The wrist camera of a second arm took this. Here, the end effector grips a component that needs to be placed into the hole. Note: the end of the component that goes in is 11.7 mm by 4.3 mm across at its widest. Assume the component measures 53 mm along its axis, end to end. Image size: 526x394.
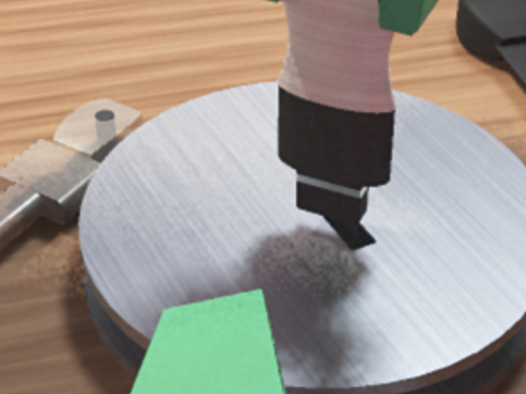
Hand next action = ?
Roll the component 38° clockwise, as seen from its top. Move the component 0.28 cm to the right and 0.19 cm further from the camera. Then slide it straight in.
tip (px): (331, 210)
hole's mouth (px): (346, 225)
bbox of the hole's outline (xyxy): [318, 202, 375, 249]
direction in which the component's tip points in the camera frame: [-0.01, 0.82, 0.57]
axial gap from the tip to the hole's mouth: 0.48 cm
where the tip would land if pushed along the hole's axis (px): (330, 231)
